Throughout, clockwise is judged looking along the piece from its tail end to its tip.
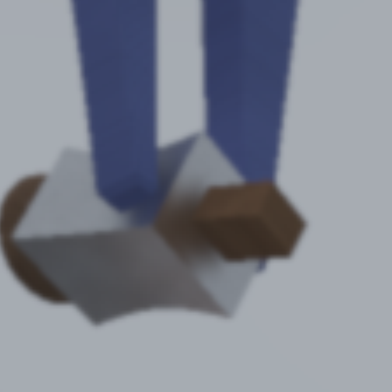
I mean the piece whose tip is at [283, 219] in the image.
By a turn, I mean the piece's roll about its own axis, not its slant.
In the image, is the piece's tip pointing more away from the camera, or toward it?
Toward
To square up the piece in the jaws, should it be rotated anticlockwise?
No
